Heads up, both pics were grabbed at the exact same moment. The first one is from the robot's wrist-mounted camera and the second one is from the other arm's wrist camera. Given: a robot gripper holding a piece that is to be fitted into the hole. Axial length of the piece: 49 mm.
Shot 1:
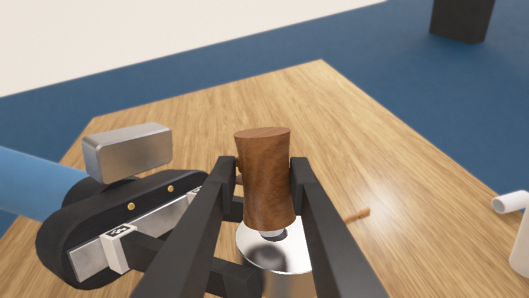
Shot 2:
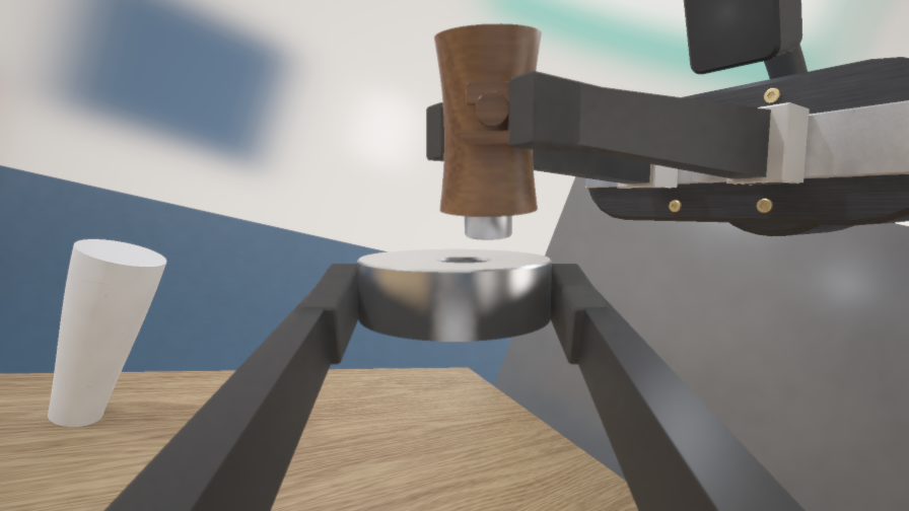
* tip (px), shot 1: (270, 230)
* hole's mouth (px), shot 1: (273, 232)
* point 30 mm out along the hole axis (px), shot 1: (275, 180)
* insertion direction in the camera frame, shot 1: [-0.02, 0.94, 0.33]
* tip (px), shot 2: (488, 235)
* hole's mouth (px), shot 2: (463, 259)
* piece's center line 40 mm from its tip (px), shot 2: (487, 75)
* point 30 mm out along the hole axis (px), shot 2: (464, 143)
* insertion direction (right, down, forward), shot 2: [0.00, 0.99, 0.10]
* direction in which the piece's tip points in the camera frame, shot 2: [0.02, 0.97, 0.25]
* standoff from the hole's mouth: 6.3 mm
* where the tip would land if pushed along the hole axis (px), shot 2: (488, 258)
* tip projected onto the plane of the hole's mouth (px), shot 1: (270, 240)
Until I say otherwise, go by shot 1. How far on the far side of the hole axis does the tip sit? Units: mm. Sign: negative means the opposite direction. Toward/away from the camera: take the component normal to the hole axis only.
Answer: -6.8
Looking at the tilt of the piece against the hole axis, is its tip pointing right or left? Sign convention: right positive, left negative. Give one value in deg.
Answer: +6
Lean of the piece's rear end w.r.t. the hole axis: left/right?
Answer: left
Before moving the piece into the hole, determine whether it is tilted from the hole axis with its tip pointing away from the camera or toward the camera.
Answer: toward
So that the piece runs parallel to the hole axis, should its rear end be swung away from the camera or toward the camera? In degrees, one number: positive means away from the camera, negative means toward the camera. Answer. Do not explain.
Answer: -6
